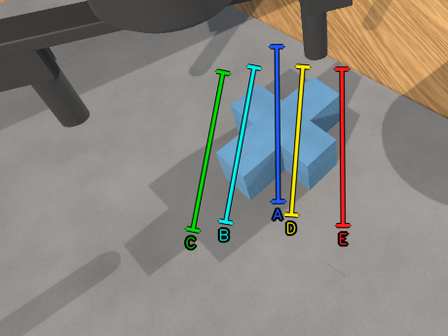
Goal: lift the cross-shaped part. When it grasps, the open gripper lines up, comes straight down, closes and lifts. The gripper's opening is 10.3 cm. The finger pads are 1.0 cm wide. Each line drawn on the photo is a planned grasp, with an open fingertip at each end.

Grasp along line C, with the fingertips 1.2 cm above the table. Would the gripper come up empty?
Yes
